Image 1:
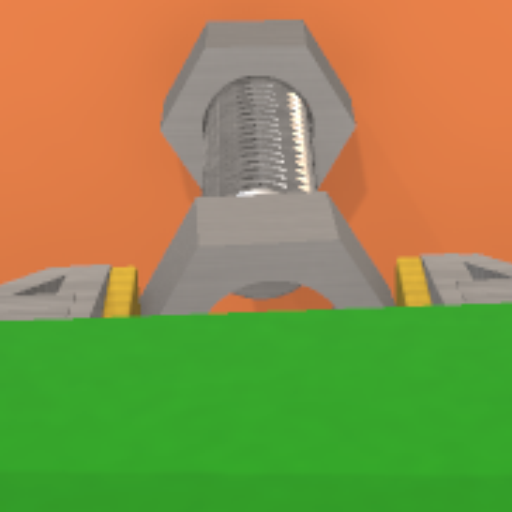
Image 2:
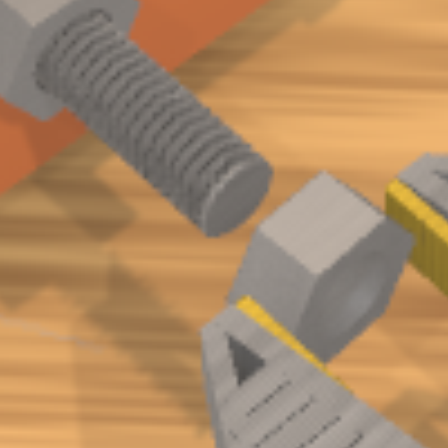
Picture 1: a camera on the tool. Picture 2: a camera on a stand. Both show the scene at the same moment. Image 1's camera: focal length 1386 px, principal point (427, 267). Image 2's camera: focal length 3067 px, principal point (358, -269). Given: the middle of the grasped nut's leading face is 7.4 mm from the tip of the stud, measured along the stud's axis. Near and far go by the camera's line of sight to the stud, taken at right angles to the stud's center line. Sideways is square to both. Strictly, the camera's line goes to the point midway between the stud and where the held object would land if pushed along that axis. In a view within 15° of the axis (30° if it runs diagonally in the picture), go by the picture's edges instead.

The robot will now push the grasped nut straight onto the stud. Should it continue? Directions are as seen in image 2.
No. Tilt the grasped nut's tail end 3° down in the image, pivoting on its leading end. Then push it straight on.
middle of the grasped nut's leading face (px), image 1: (264, 293)
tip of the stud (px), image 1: (261, 247)
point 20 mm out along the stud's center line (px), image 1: (265, 380)
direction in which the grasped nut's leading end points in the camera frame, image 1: [-0.17, -0.44, 0.88]
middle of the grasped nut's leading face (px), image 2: (290, 245)
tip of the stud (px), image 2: (238, 199)
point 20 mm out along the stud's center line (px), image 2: (377, 324)
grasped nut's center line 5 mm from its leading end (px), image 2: (326, 274)
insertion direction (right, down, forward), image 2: [-0.69, -0.53, 0.50]
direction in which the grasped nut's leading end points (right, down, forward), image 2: [-0.72, -0.49, 0.49]
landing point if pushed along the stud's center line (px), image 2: (239, 199)
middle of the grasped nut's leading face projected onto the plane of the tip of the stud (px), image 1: (263, 248)
